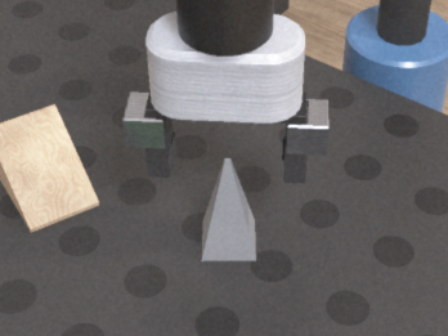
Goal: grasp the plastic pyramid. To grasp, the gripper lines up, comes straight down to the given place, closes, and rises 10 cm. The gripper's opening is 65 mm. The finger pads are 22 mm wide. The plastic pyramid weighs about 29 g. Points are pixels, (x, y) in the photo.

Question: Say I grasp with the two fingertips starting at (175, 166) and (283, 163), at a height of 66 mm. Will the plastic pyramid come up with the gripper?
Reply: Yes.
